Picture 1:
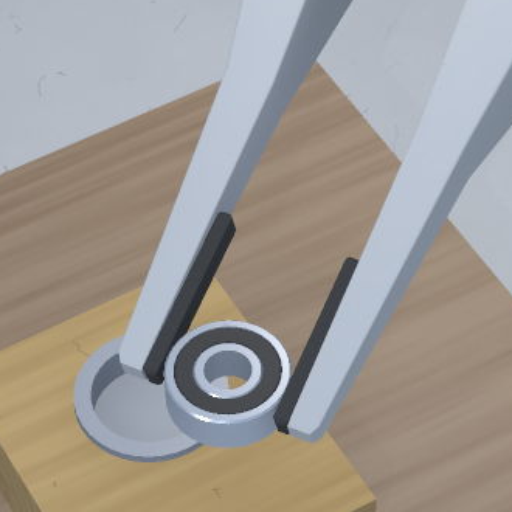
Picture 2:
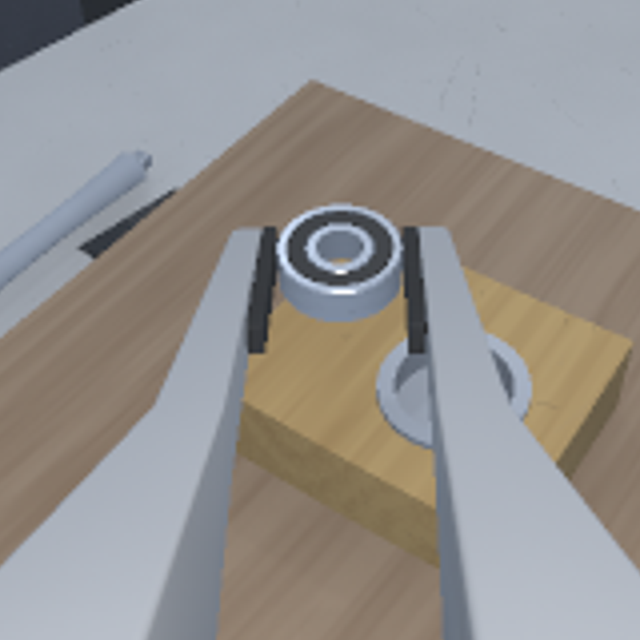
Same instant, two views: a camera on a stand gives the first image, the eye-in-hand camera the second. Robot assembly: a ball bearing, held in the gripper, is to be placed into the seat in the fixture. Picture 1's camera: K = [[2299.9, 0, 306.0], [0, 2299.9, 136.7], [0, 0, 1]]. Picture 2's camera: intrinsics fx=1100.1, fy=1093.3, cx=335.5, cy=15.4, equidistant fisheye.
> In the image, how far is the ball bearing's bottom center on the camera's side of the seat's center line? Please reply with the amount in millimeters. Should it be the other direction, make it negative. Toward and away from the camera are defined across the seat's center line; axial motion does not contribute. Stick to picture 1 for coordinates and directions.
14.2
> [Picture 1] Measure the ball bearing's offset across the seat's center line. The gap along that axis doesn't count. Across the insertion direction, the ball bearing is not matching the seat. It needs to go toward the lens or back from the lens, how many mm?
Back from the lens, 14.2 mm.
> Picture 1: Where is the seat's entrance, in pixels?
[151, 391]
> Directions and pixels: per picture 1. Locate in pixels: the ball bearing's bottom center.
[228, 395]
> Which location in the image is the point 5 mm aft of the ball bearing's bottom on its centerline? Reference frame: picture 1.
[228, 374]
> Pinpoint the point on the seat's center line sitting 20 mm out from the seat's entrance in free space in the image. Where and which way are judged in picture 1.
[144, 310]
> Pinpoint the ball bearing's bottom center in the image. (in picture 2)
[340, 275]
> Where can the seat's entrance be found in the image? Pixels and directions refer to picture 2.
[454, 384]
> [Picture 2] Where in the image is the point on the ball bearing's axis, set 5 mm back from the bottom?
[339, 251]
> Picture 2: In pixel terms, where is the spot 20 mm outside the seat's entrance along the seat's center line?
[461, 298]
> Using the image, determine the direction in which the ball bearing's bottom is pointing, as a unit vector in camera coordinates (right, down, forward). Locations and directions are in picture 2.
[0.03, 0.83, 0.55]
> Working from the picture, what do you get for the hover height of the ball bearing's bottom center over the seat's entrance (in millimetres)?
17.6 mm
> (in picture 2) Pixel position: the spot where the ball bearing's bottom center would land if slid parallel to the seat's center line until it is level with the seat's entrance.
[343, 351]
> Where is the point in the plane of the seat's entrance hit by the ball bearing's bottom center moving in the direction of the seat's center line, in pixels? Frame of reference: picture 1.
[231, 465]
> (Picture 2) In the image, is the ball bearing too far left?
Yes
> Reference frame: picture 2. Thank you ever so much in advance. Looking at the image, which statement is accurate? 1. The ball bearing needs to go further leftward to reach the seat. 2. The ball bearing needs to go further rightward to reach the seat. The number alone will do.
2
